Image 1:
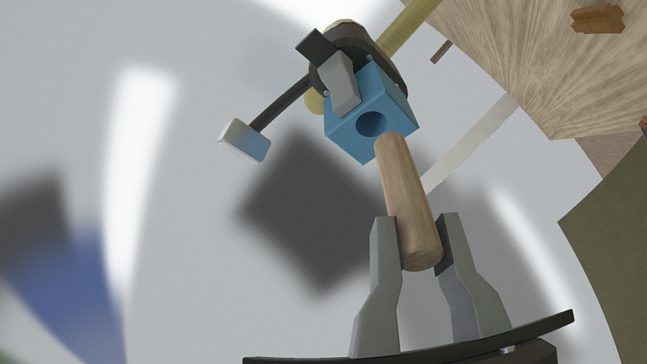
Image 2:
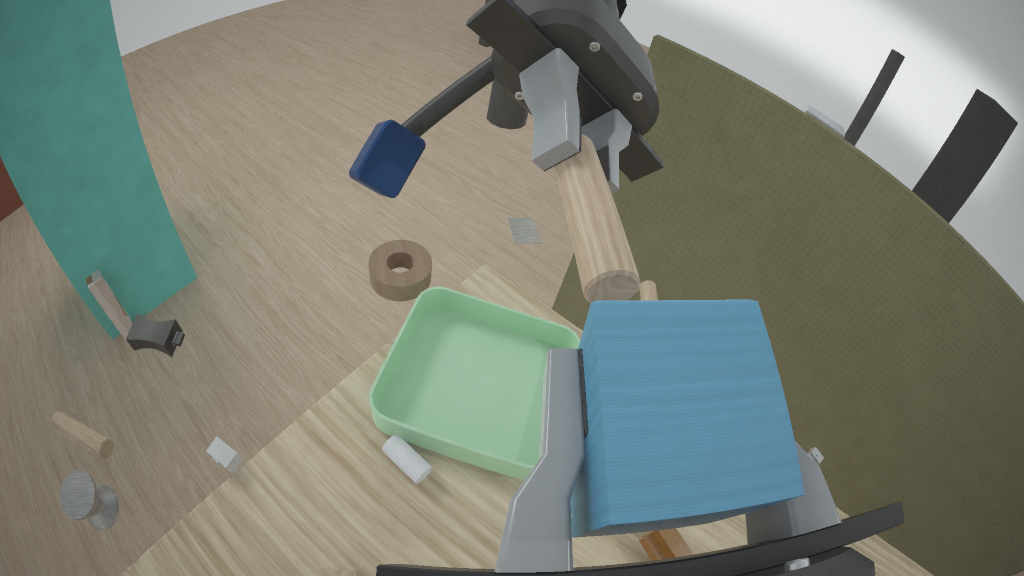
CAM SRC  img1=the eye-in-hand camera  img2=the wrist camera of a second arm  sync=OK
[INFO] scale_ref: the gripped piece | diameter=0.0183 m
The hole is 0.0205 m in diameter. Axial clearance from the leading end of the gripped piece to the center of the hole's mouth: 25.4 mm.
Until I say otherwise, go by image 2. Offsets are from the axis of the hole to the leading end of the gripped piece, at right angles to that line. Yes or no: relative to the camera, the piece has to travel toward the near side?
Yes

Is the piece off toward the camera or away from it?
away
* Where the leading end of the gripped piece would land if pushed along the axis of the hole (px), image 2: (623, 366)
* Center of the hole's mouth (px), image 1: (371, 124)
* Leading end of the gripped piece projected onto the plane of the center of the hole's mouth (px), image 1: (381, 118)

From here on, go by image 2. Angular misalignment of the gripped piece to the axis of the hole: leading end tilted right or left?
Right

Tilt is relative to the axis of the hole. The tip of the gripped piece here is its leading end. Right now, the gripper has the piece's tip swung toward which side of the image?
Right
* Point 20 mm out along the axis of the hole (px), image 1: (376, 144)
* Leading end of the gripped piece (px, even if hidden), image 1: (389, 144)
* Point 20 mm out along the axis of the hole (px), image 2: (617, 291)

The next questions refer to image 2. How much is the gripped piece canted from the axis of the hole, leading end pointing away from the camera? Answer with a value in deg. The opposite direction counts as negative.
-1

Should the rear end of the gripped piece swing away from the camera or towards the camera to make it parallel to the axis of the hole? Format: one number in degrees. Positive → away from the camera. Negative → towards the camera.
-1
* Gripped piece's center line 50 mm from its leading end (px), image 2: (583, 186)
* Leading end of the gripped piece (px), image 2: (612, 291)
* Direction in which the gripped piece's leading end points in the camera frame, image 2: [0.08, 0.79, -0.60]
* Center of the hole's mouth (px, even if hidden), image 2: (626, 354)

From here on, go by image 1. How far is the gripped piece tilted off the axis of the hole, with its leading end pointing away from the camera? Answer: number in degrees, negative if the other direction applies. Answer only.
5

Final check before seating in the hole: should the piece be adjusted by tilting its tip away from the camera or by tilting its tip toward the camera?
It should be adjusted by tilting its tip 5° toward the camera.
